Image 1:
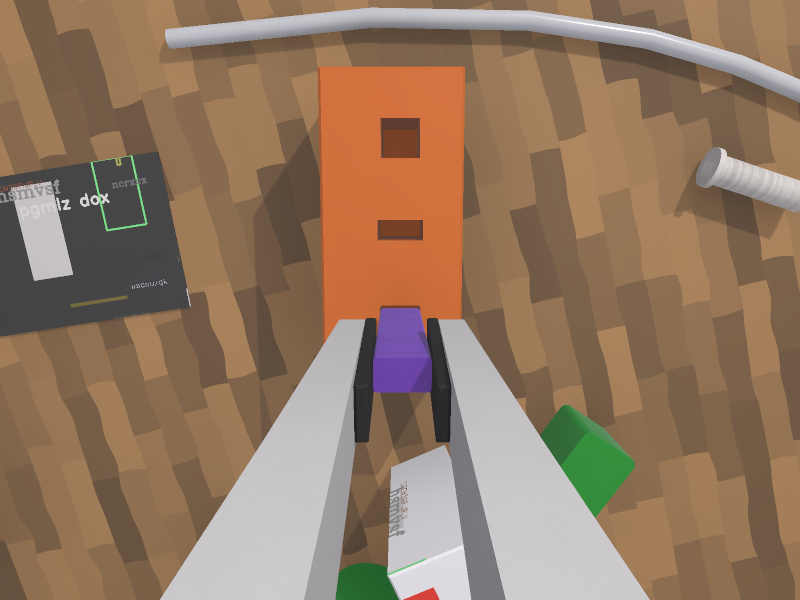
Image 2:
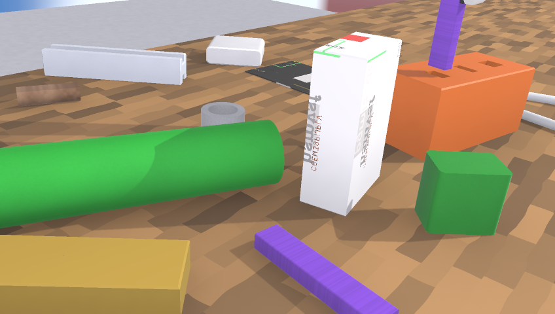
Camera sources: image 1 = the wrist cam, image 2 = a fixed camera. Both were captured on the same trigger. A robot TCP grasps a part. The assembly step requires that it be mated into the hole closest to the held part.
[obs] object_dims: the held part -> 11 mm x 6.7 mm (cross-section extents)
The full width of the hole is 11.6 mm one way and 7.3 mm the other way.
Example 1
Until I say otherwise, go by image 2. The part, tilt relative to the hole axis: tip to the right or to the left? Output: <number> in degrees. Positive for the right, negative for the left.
0
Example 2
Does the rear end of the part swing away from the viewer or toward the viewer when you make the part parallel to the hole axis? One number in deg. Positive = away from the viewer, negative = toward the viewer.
0
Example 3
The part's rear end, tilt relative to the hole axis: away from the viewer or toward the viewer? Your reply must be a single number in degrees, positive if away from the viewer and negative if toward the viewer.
0
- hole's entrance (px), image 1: [400, 318]
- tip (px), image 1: [400, 319]
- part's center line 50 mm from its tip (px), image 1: [402, 366]
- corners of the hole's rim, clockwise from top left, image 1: [380, 305], [420, 305], [420, 330], [380, 330]
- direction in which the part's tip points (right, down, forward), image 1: [-0.01, -0.15, 0.99]
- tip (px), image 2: [439, 66]
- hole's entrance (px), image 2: [437, 74]
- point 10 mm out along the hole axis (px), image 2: [441, 55]
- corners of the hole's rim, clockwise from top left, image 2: [424, 72], [433, 70], [451, 76], [442, 78]
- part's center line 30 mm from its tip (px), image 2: [451, 8]
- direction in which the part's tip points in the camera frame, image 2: [-0.07, 0.90, 0.43]
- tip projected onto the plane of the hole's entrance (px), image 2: [438, 74]
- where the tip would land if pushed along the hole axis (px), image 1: [400, 317]
